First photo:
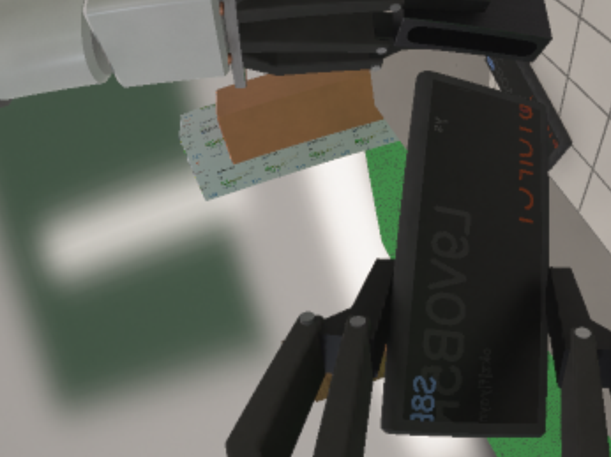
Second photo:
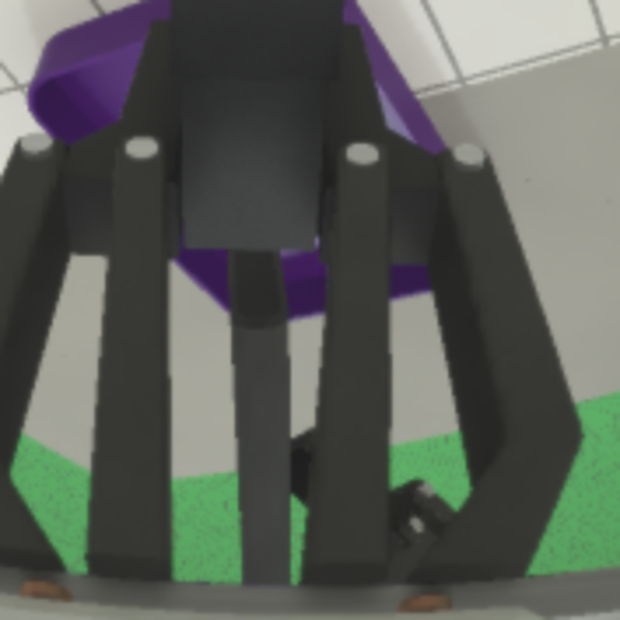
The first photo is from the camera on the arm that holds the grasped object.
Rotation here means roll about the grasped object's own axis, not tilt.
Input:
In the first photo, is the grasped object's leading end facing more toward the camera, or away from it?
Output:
Away
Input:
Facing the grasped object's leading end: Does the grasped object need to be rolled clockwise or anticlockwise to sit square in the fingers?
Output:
Clockwise
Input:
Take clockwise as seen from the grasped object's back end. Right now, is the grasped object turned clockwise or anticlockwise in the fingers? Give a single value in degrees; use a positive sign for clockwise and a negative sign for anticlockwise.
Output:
22
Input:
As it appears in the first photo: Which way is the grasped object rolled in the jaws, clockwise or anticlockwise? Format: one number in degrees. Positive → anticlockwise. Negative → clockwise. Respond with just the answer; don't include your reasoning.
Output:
-22
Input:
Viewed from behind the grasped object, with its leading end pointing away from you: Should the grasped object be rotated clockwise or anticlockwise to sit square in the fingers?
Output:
Anticlockwise
